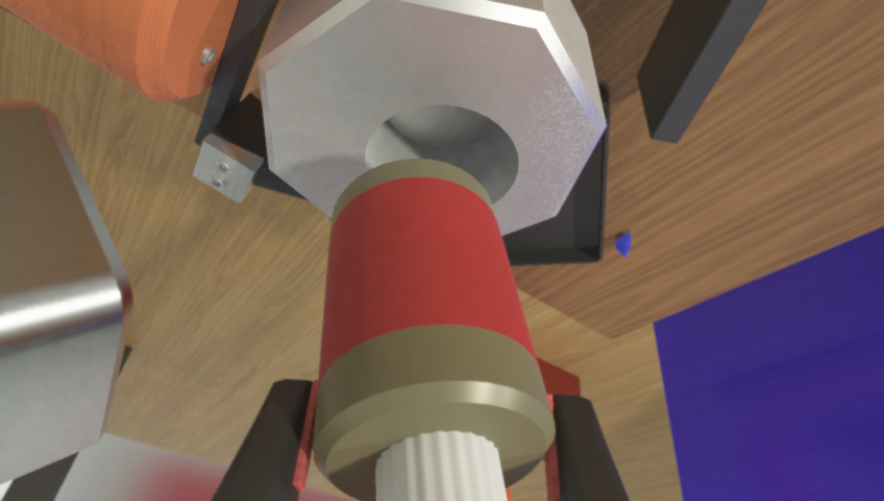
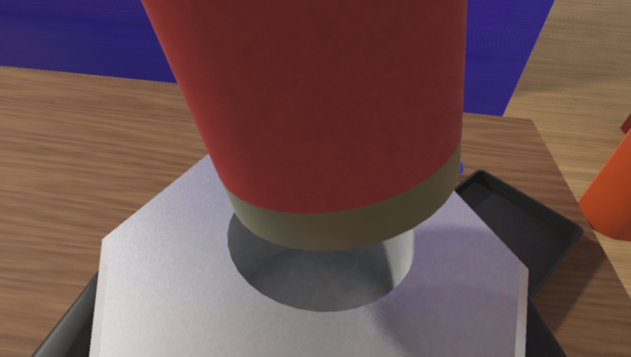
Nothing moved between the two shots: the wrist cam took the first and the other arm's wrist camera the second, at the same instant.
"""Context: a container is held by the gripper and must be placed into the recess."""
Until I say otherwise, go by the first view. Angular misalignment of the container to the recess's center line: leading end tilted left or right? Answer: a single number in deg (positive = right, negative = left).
-8

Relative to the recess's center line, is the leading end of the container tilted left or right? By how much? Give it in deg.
8° left

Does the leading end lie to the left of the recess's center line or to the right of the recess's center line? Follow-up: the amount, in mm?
6 mm left

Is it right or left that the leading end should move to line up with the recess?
Right

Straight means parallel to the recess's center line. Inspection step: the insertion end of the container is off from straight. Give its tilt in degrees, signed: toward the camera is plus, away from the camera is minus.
-11°

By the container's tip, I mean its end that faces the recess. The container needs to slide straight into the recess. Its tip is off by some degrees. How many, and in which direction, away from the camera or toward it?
11 degrees, away from the camera.

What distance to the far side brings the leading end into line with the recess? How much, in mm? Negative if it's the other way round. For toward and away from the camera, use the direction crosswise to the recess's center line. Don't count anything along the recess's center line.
0
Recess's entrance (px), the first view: (441, 167)
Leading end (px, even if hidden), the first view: (413, 222)
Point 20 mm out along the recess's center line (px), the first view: (437, 227)
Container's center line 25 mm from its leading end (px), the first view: (421, 301)
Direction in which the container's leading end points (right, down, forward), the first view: [-0.11, -0.67, 0.74]
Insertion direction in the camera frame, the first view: [0.04, -0.80, 0.60]
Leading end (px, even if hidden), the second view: (341, 173)
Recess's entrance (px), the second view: (321, 227)
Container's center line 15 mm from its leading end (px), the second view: (326, 93)
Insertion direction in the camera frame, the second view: [-0.04, 0.78, 0.63]
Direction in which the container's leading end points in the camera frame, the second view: [0.19, 0.79, 0.58]
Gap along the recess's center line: 19 mm
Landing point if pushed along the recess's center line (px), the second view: (333, 247)
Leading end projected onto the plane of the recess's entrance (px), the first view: (419, 164)

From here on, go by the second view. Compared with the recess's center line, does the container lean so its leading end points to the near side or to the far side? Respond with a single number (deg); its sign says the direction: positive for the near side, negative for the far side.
1

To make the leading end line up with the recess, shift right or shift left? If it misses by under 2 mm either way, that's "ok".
Left
